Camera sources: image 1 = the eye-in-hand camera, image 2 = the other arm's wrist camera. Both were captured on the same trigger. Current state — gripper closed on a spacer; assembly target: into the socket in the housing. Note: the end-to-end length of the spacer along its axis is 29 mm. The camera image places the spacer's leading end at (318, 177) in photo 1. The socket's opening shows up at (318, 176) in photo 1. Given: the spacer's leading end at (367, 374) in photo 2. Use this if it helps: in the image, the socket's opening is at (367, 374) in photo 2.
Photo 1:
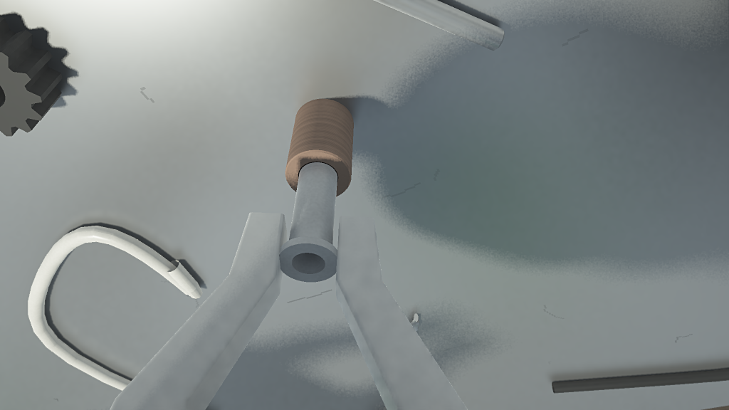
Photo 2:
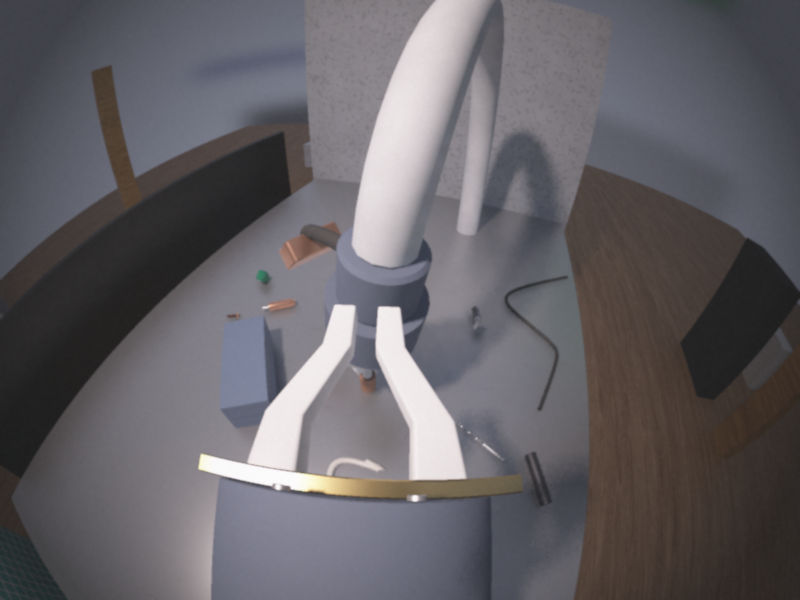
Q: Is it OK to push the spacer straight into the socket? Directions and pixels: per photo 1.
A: Yes. It's lined up and straight, so guide it straight in.
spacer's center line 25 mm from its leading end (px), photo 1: (310, 248)
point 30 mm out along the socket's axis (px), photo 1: (307, 265)
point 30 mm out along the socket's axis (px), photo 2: (366, 357)
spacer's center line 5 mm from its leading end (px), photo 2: (367, 371)
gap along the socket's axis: 0 mm
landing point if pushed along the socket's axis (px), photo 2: (367, 374)
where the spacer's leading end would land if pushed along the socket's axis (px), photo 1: (318, 176)

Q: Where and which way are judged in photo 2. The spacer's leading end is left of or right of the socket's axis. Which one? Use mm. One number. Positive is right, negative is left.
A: 0
